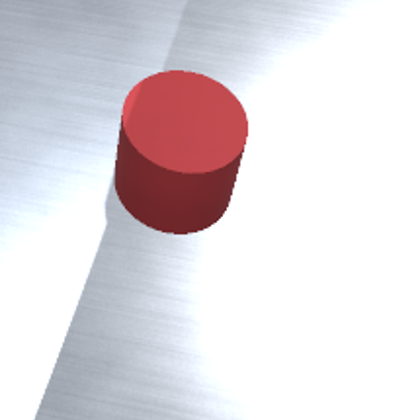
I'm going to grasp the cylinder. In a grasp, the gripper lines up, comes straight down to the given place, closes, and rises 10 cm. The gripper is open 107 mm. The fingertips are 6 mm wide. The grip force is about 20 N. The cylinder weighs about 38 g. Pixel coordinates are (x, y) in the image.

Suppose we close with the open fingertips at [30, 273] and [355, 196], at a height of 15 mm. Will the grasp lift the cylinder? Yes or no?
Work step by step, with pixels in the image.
Way in: clear.
Between the pads: nothing. They close 6 mm to the side of it.
Answer: No
